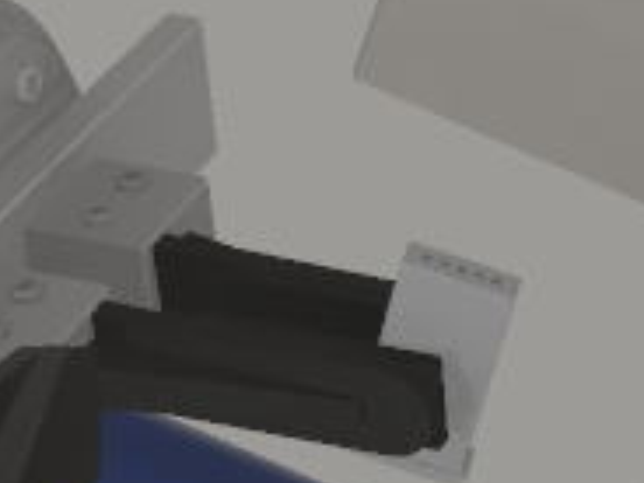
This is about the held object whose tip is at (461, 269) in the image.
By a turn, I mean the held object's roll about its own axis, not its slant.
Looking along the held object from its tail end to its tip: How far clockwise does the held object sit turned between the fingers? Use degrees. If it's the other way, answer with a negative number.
8
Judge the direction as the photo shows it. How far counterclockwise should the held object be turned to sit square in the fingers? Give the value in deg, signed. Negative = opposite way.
-8
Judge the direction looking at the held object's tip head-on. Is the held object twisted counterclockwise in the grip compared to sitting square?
Yes
